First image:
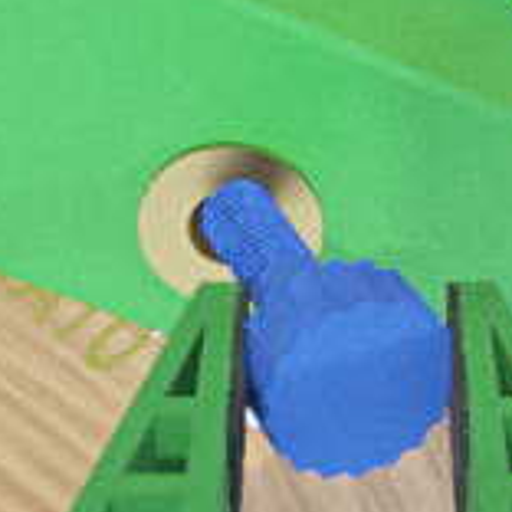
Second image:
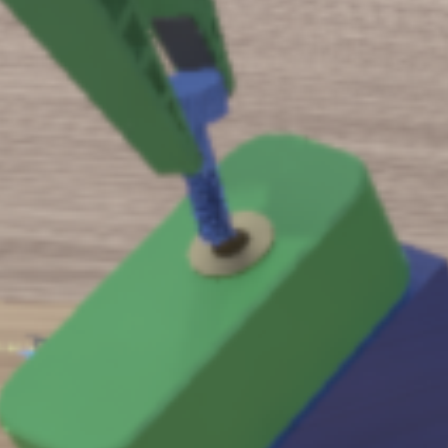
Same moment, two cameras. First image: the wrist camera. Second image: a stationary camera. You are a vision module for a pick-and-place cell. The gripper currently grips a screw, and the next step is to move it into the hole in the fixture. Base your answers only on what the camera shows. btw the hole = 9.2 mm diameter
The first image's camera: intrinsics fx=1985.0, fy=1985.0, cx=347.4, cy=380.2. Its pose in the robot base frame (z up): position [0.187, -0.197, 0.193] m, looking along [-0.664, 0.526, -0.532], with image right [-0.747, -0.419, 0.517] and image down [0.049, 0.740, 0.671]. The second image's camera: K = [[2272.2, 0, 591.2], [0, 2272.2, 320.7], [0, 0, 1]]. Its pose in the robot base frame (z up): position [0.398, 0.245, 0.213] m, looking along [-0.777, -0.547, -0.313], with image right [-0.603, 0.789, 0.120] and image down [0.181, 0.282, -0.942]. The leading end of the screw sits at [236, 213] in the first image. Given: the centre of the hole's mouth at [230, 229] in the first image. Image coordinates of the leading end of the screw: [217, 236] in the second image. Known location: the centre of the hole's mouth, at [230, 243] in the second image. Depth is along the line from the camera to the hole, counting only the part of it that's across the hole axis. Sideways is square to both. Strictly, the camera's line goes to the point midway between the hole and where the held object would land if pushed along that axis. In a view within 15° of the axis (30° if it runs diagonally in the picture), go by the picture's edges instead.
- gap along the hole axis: 1 mm
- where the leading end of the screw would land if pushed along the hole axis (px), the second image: [220, 241]
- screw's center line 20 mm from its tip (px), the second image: [194, 151]

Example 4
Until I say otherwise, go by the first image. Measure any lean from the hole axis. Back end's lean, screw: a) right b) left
a

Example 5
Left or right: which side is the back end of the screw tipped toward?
Right
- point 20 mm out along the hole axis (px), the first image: [220, 335]

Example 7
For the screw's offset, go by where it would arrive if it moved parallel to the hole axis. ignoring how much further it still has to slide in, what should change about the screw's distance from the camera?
make it farther

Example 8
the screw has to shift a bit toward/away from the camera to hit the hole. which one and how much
away, 3 mm

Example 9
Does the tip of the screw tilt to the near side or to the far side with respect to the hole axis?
far side

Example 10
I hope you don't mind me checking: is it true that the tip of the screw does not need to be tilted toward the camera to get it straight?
No
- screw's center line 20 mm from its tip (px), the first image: [303, 308]
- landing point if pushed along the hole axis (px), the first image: [237, 205]
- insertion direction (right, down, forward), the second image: [0.24, 0.67, 0.70]
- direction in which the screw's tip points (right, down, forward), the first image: [-0.37, -0.52, 0.77]
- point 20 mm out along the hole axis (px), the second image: [197, 177]
